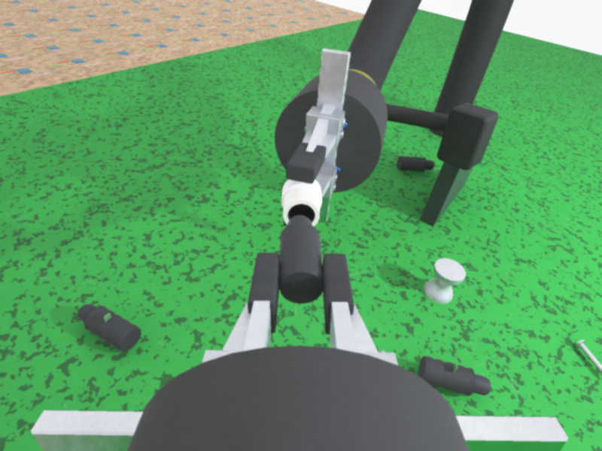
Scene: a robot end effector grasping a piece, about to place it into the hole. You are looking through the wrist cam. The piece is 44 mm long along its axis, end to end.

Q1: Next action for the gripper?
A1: Shift the piece 0.8 mm right and 2.4 mm farther from the camera. Then push it straight in.

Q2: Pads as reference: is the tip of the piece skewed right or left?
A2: Left
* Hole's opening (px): (301, 215)
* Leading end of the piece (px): (299, 223)
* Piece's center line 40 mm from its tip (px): (301, 281)
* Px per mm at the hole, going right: 2.0

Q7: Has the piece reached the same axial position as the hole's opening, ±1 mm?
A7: No
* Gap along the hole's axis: 10.7 mm
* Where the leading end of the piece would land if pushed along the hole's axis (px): (299, 211)
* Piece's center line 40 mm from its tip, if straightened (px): (298, 281)
